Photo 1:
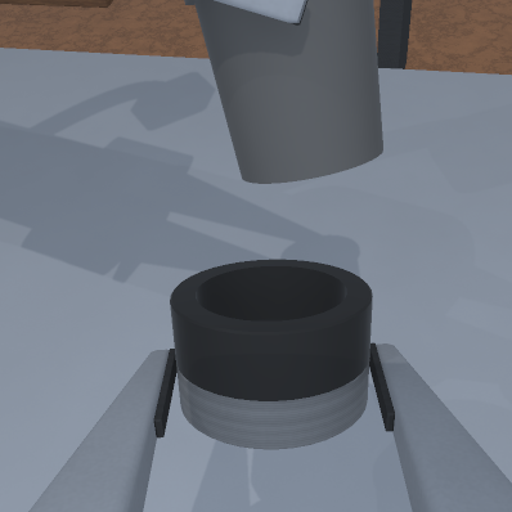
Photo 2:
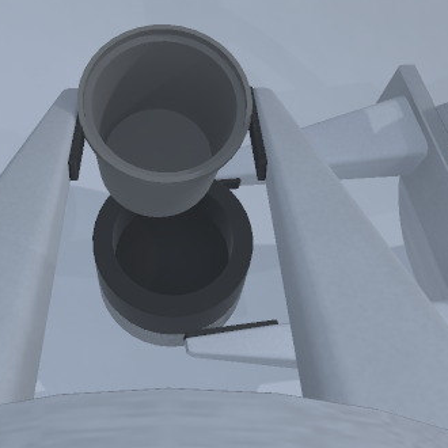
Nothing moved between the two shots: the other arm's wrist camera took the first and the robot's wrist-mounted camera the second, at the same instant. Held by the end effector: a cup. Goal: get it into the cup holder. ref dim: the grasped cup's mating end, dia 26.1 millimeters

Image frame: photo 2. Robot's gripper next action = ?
Tilt the cup's rear end 3° to the left and 10° further from the camera, pivoting on its leading end. Shift the cup 4.1 mm to the right and 7.3 mm nearer to the camera. Then guide it straight in.
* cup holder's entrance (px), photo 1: x=271, y=290
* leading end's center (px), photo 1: x=311, y=162
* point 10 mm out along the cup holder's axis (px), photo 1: x=269, y=240
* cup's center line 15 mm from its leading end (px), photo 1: x=296, y=74
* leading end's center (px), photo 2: x=157, y=159
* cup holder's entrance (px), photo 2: x=173, y=236
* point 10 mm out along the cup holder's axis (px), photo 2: x=174, y=217
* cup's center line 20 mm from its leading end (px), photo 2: x=162, y=123
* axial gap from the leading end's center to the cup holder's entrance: 23.7 mm
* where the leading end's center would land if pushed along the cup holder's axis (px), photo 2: x=157, y=208
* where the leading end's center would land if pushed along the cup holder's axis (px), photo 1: x=311, y=284
